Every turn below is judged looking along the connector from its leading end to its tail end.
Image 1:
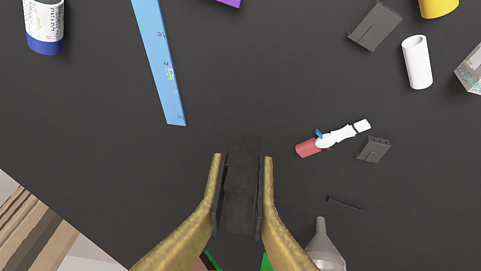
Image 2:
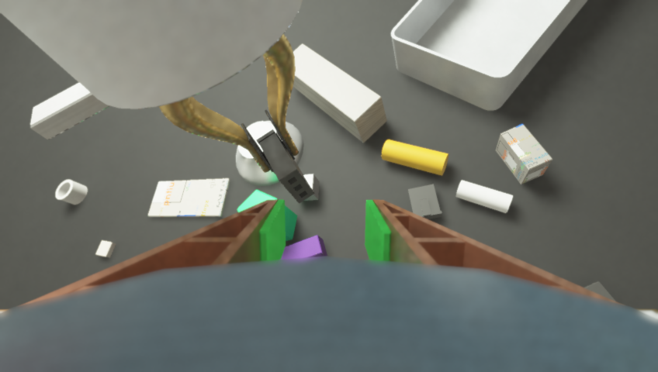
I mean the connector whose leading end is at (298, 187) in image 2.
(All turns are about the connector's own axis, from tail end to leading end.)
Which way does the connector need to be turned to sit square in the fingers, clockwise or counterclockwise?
clockwise

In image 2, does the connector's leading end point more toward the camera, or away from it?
toward
